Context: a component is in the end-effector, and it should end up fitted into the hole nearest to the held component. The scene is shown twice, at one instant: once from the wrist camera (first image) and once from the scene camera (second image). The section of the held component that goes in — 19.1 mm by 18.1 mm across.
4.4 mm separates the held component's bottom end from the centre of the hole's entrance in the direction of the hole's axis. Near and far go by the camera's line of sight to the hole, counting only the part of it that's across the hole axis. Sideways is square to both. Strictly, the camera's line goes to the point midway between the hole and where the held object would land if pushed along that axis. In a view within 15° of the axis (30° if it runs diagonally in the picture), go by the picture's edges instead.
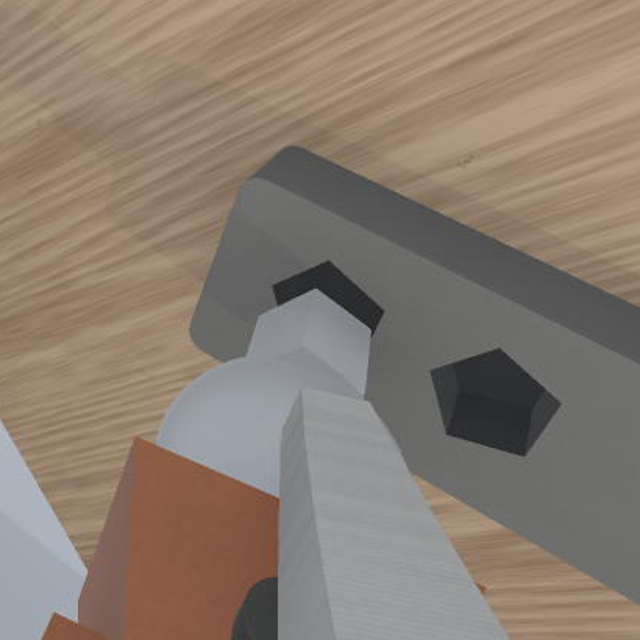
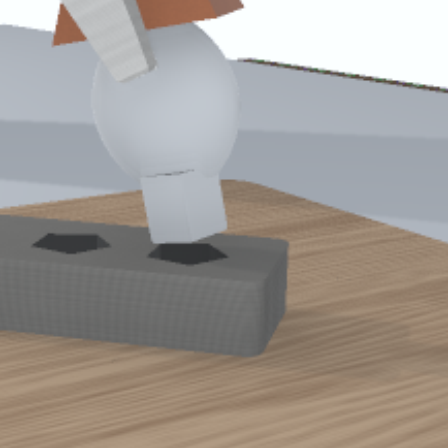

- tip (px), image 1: (314,334)
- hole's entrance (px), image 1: (325,314)
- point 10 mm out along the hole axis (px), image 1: (307,342)
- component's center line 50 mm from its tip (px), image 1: (263,580)
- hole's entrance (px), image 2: (187,253)
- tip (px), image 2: (189,234)
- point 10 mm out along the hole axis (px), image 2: (188,214)
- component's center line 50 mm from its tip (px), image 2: (152,34)
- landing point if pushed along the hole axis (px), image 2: (188,251)
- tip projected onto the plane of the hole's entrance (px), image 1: (321,322)

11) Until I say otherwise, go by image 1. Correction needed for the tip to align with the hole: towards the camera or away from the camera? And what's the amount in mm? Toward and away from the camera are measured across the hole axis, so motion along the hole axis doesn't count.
towards, 1.9 mm

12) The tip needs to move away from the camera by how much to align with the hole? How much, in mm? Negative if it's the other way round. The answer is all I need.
-1.9

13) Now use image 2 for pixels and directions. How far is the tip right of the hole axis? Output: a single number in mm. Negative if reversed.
0.4

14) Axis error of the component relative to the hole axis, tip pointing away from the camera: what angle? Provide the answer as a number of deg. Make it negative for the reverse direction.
-2.8
